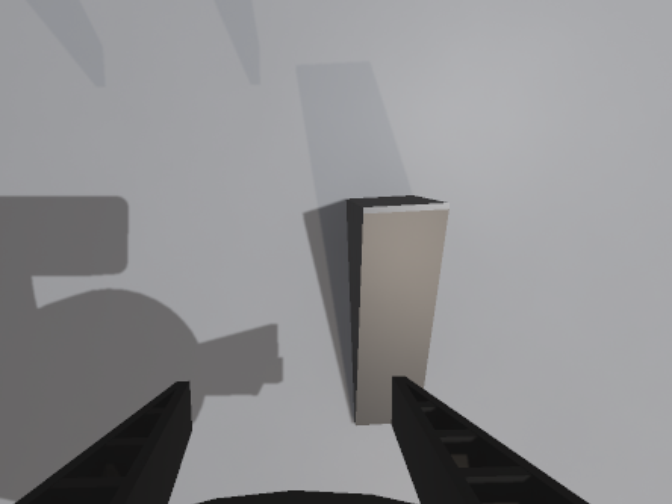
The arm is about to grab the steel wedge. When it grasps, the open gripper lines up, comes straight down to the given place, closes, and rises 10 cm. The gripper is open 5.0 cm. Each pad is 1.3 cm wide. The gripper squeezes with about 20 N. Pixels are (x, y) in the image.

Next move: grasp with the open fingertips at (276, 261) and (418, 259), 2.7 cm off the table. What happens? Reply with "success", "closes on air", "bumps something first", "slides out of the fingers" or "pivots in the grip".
bumps something first
